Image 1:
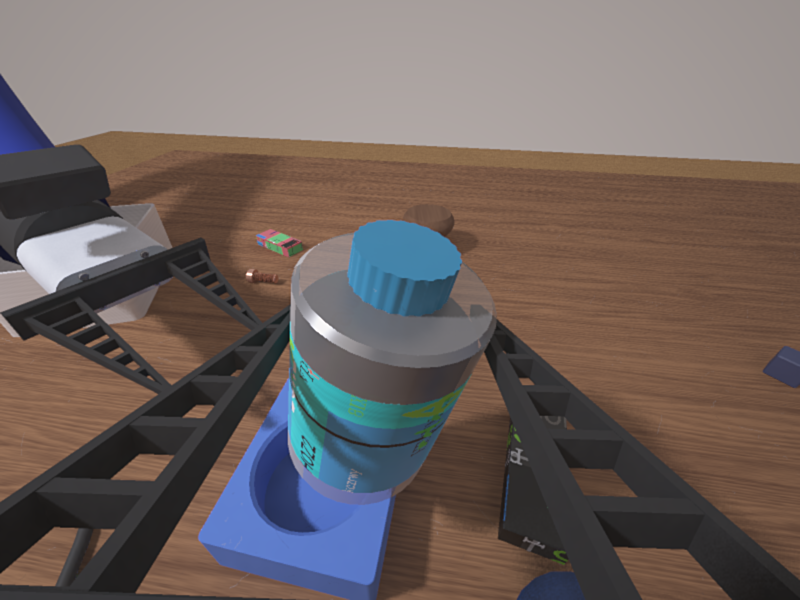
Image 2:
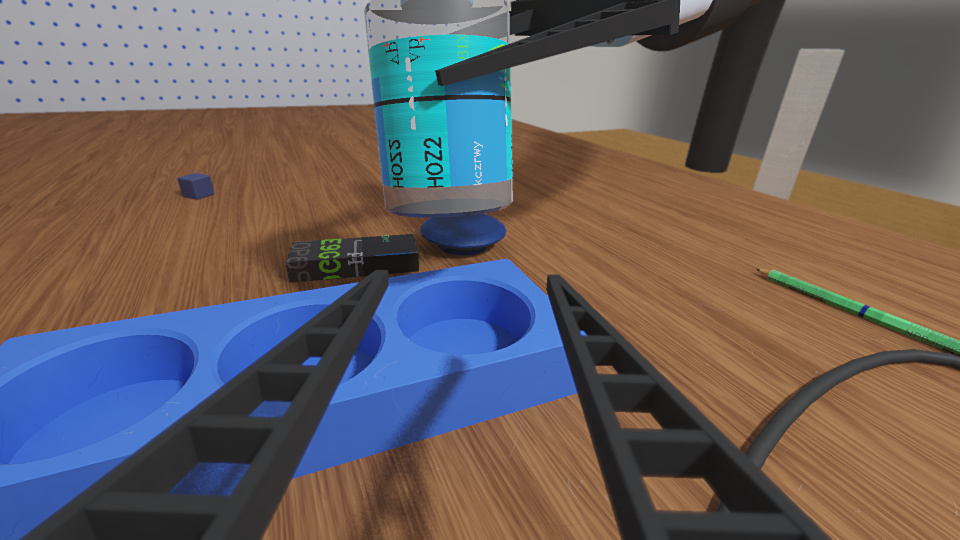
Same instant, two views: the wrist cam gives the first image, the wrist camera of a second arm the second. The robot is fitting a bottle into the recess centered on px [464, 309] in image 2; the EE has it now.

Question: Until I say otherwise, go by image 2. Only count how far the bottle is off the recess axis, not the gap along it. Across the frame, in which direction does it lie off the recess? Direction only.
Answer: left

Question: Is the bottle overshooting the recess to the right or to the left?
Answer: left

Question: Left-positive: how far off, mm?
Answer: 7 mm

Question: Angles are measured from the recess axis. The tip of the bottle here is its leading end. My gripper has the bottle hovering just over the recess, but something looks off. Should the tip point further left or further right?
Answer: Further left.

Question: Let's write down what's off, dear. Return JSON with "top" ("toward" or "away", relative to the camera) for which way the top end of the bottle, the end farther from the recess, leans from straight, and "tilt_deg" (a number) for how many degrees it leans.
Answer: {"top": "away", "tilt_deg": 11}

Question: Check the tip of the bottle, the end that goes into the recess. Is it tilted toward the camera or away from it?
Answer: Toward the camera

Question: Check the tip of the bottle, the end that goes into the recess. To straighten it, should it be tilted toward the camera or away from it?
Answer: Away from it

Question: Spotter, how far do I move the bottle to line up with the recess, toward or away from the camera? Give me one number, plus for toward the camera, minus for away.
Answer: +26 mm

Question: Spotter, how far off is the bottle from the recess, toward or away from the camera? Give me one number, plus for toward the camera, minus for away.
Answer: -26 mm
